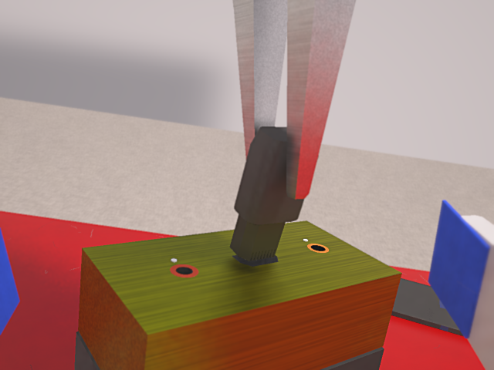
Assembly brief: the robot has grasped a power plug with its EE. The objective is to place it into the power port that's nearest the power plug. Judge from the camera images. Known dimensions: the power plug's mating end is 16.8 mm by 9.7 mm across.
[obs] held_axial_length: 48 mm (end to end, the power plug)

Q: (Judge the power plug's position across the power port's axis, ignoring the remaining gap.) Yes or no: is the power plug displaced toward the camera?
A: No
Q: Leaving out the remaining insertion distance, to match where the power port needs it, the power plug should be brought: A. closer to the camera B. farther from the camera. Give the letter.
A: A
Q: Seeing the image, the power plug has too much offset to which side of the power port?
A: The left
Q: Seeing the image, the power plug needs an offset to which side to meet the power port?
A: The right
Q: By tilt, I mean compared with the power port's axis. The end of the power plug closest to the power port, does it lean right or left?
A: It leans left.
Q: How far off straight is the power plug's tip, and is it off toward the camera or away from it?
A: 8°, away from the camera
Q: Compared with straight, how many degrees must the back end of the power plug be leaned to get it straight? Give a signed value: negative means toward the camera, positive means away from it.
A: +8°
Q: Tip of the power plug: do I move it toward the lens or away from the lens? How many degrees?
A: Toward the lens, 8°
